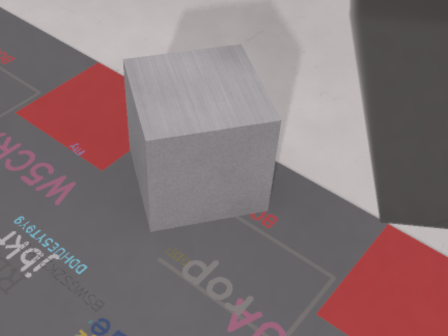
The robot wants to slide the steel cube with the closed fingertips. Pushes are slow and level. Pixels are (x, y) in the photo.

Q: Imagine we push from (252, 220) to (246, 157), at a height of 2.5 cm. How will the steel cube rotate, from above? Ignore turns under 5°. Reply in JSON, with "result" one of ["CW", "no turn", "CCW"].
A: {"result": "CCW"}
